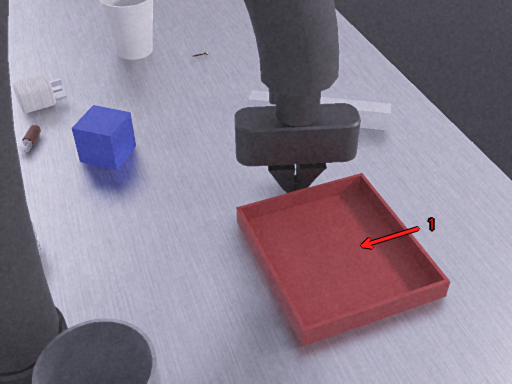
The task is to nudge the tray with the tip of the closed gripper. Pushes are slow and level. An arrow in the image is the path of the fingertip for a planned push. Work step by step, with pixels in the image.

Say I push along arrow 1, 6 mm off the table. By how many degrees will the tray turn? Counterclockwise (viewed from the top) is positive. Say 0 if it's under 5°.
Center of mass: (335, 253)
Path: (417, 228) to (362, 245)
Looking along the push, its line passes 1 mm left of the center of mass.
That leaves almost no lever to turn it.
Answer: 0
